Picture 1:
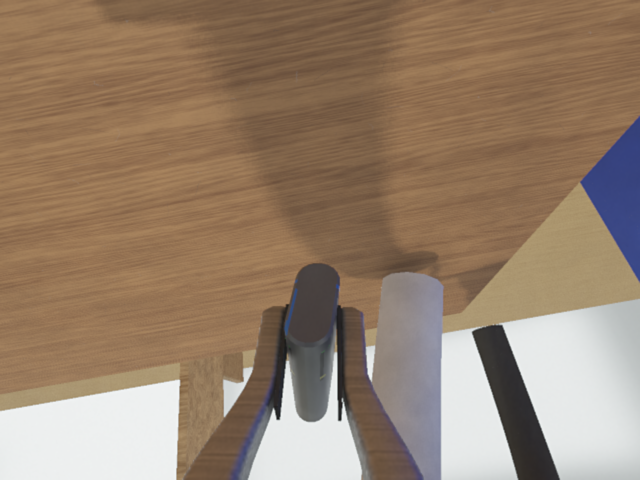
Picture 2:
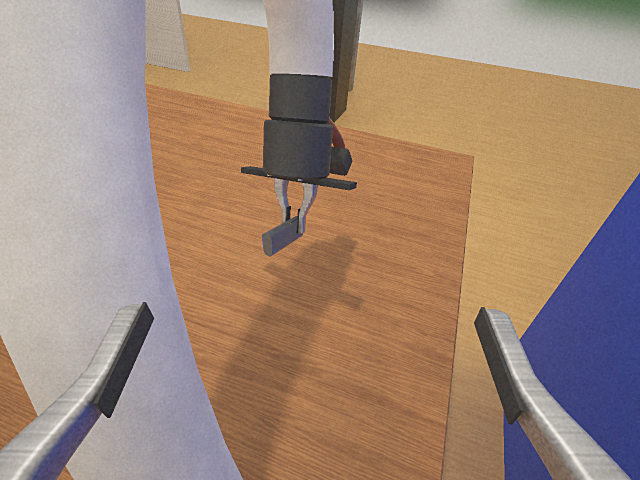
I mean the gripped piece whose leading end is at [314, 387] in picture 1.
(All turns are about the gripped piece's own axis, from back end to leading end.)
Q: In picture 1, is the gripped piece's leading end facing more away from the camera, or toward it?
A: away

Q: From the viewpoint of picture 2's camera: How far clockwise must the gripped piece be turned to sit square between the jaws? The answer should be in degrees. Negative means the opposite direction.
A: +7.5

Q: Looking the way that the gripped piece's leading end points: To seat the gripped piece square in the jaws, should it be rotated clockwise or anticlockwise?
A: anticlockwise

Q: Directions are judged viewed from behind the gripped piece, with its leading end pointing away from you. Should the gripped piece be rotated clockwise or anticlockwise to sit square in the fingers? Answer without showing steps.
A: anticlockwise

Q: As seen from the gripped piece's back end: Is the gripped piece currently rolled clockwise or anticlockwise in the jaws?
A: clockwise
